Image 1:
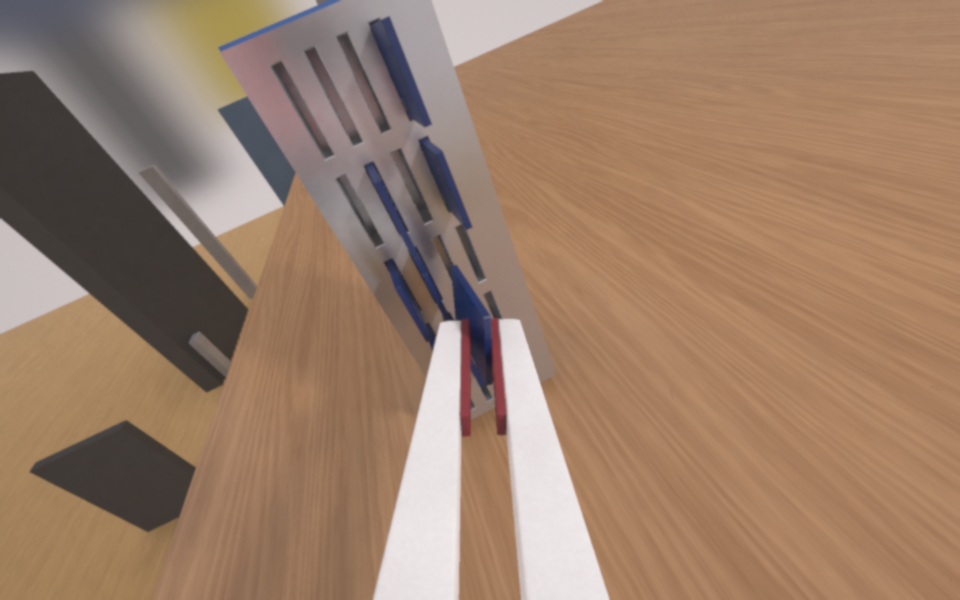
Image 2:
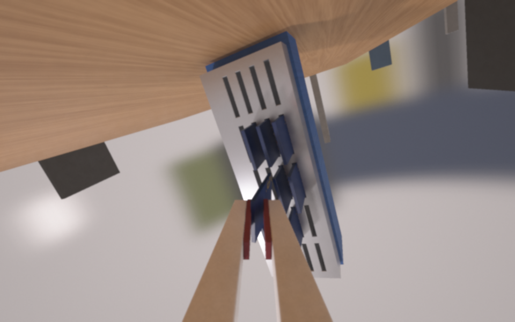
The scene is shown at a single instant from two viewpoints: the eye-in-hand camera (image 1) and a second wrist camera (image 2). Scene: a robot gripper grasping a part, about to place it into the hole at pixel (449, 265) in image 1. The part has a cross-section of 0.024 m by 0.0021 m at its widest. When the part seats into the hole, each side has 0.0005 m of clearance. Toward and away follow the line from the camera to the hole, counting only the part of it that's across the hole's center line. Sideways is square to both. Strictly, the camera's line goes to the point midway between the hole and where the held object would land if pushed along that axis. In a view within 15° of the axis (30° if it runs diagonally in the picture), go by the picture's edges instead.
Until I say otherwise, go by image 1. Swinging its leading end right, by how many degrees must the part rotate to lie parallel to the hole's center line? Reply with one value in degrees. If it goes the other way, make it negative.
0

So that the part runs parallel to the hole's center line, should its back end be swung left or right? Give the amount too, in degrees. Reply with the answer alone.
0°

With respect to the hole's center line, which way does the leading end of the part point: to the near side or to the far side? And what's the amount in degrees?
0°

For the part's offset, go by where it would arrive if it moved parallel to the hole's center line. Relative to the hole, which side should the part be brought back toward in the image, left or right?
Right

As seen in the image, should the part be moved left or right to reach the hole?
Right

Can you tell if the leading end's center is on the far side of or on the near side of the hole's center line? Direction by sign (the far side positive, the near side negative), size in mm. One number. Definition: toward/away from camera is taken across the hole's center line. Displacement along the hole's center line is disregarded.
3

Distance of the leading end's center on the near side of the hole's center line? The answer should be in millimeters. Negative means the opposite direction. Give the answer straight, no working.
-3

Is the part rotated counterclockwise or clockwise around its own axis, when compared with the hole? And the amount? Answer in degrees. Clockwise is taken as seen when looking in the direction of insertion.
17° clockwise

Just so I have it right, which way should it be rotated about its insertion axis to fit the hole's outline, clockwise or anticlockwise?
Anticlockwise
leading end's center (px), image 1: [456, 296]
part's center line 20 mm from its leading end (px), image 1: [474, 329]
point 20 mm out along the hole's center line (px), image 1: [465, 291]
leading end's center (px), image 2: [270, 190]
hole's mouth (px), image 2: [272, 184]
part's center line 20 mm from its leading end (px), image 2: [260, 208]
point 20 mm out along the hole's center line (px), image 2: [264, 199]
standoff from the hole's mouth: 15 mm
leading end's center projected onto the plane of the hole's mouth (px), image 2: [276, 179]
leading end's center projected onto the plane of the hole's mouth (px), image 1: [444, 276]
